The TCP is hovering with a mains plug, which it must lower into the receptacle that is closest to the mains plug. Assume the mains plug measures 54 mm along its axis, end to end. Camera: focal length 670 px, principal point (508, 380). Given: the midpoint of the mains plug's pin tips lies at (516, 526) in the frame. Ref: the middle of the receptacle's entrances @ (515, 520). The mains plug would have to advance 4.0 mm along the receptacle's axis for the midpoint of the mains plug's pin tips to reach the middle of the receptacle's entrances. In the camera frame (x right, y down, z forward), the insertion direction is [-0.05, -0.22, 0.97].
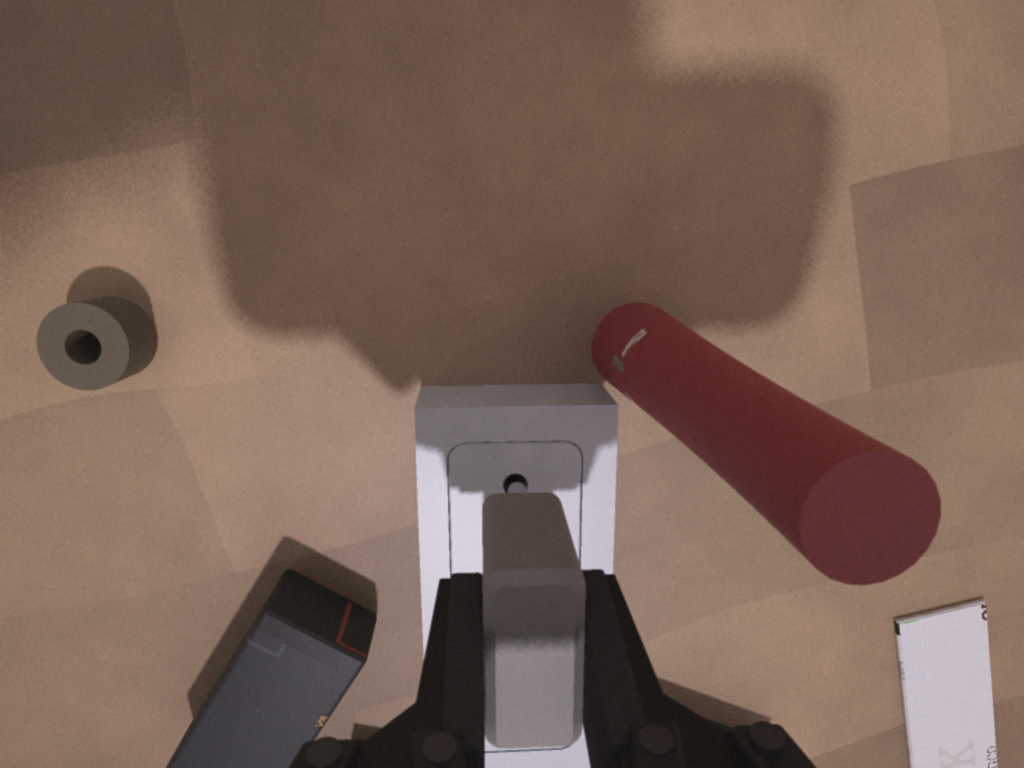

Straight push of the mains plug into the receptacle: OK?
Yes. It's lined up and straight, so slide it straight in.
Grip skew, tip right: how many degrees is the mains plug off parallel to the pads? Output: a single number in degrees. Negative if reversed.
0
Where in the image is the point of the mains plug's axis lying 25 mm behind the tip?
(523, 579)
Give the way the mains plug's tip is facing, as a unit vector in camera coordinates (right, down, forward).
[-0.04, -0.23, 0.97]
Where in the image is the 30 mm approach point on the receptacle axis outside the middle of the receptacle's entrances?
(524, 583)
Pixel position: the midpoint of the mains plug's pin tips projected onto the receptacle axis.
(516, 527)
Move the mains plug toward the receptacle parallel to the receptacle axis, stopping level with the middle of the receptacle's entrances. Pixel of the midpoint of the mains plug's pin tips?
(515, 519)
